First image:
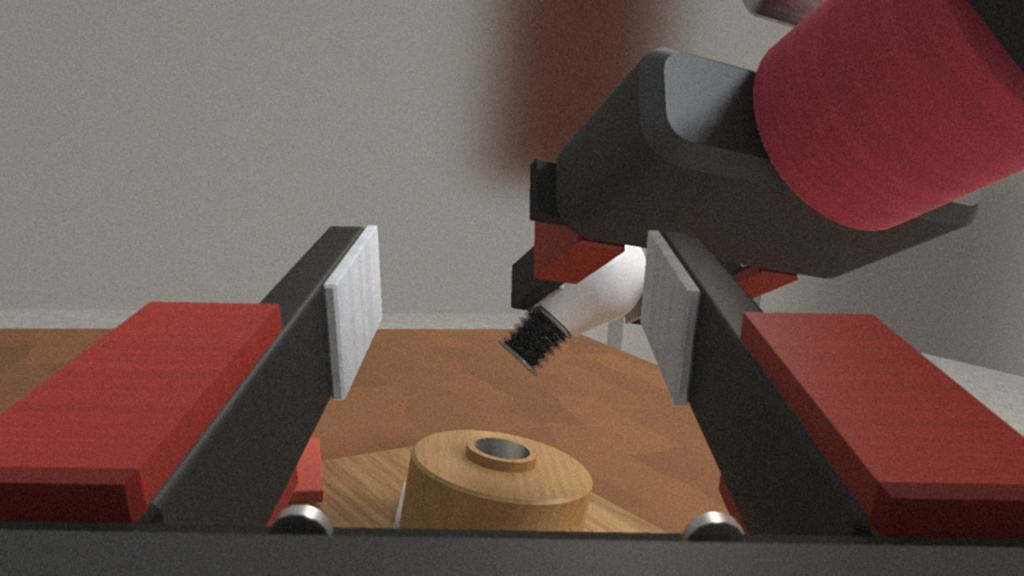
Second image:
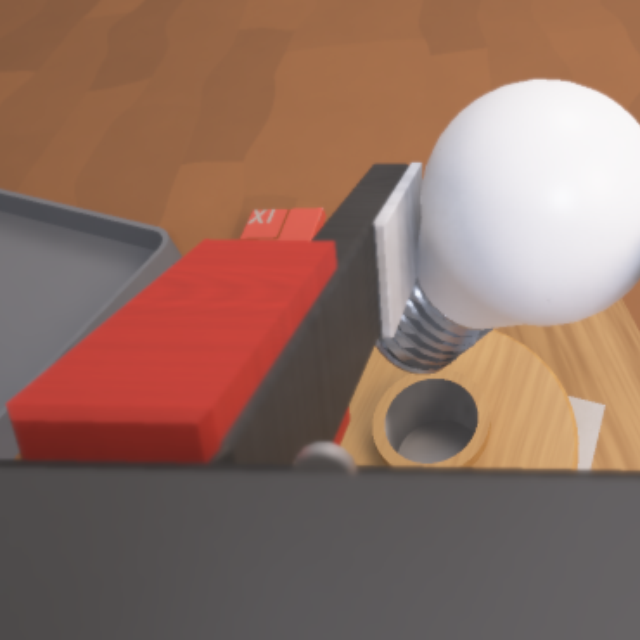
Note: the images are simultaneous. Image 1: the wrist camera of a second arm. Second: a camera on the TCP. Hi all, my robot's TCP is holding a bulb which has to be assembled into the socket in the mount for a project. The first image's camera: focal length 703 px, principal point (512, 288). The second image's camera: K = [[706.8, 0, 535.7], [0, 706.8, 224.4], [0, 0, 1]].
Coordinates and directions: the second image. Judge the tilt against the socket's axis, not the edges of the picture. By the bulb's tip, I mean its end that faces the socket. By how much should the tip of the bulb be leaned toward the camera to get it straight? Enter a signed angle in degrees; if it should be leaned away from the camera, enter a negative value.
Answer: 12°

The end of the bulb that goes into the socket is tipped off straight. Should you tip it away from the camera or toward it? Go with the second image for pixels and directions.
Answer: toward
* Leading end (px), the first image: (516, 359)
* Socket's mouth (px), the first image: (502, 448)
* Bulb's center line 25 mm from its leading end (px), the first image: (551, 320)
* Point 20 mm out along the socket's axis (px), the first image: (509, 408)
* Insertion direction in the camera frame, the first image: [-0.17, 0.98, 0.11]
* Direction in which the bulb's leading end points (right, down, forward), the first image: [-0.68, 0.73, -0.08]
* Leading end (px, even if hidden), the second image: (412, 329)
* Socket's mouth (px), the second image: (431, 419)
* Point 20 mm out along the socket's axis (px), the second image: (424, 383)
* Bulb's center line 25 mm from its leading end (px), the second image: (464, 279)
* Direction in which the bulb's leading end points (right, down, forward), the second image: [-0.58, 0.54, 0.61]
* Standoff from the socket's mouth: 4.4 cm
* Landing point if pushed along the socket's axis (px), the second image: (429, 416)
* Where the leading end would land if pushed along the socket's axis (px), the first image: (500, 447)

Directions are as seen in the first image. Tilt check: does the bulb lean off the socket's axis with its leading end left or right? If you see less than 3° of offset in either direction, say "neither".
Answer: Left

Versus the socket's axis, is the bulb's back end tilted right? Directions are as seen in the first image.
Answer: Yes
